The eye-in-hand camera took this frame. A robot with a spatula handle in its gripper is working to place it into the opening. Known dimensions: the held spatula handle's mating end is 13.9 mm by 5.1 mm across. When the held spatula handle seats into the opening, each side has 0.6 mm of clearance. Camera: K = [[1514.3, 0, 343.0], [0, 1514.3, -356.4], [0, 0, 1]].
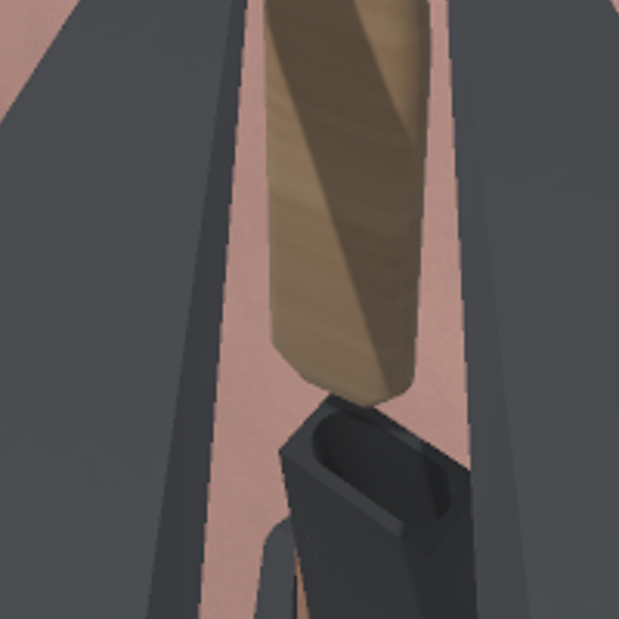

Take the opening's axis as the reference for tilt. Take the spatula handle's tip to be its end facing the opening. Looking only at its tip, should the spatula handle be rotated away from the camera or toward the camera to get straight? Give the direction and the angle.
Toward the camera, 6°
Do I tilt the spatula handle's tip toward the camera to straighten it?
Yes.
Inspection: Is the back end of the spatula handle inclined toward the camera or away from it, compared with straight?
The back end is inclined 6° toward the camera.
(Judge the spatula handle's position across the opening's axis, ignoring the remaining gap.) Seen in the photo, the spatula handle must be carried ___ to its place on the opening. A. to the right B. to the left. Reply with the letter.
A
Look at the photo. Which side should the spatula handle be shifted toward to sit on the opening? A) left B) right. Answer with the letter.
B
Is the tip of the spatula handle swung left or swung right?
It's swung left.
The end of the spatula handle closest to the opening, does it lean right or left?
It leans left.
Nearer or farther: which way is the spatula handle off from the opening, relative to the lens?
Farther
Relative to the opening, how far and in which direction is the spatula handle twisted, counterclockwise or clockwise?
It's twisted 15° counterclockwise.
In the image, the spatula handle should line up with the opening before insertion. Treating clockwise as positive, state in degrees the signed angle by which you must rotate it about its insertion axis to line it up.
+15°
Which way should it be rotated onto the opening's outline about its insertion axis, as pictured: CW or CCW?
CW
